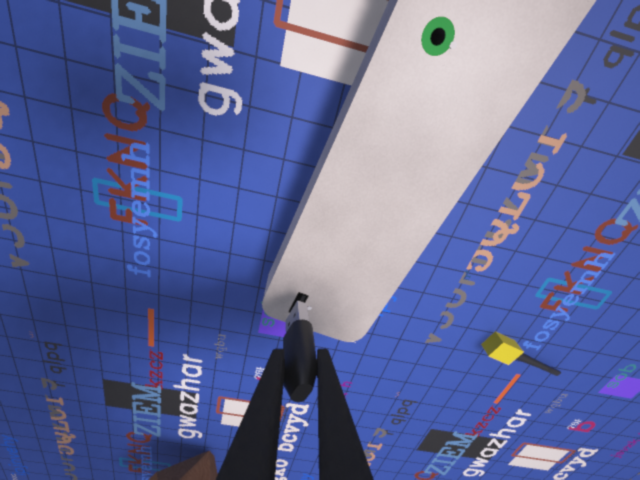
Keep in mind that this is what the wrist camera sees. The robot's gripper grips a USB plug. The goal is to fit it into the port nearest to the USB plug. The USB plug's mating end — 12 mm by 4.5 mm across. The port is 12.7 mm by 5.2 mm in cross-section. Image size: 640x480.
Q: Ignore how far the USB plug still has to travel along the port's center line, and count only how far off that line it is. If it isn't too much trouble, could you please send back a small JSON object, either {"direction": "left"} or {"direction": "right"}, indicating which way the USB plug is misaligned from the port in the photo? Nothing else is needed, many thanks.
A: {"direction": "left"}
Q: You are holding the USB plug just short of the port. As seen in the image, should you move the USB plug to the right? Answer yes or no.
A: Yes
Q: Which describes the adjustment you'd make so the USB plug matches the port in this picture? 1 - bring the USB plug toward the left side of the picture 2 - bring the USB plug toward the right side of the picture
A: 2
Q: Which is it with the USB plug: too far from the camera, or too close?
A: Too close to the camera, 3 mm.
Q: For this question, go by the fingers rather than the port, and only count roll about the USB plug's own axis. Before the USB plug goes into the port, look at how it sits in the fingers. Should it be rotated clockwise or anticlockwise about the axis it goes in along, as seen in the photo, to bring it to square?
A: It should be rotated anticlockwise.
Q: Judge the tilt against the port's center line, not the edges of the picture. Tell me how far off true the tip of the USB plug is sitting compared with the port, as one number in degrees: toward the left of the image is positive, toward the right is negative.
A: 5°
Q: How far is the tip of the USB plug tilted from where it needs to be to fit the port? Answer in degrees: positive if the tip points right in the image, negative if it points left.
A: -5°
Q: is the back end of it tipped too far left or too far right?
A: right
